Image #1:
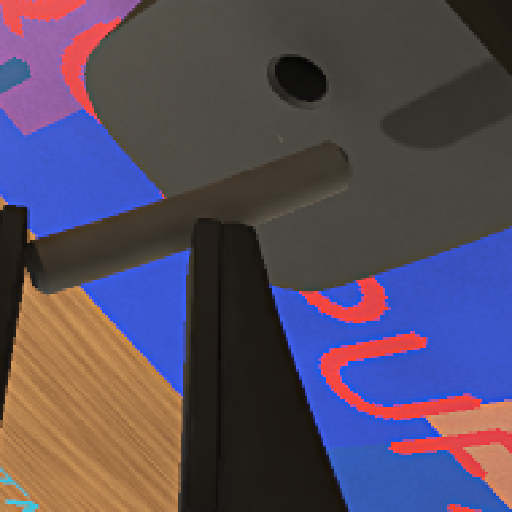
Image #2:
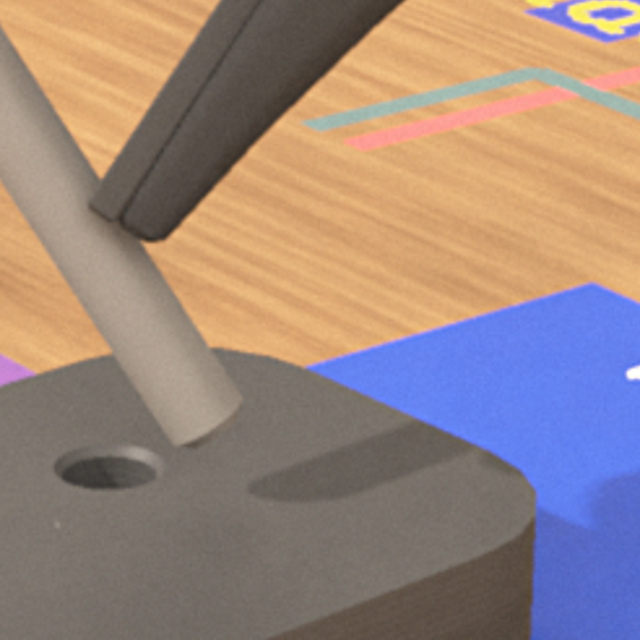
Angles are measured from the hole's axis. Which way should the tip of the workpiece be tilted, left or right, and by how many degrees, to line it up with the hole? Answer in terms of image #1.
Left, 32 degrees
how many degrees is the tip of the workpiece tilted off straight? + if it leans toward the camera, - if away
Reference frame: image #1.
+12°
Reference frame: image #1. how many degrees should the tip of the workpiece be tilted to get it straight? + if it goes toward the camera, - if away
-12°
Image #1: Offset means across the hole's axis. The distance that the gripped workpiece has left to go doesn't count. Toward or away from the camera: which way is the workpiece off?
Away from the camera
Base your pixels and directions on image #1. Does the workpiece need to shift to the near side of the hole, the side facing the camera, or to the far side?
near
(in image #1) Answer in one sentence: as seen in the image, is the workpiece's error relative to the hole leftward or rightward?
Its error is rightward.
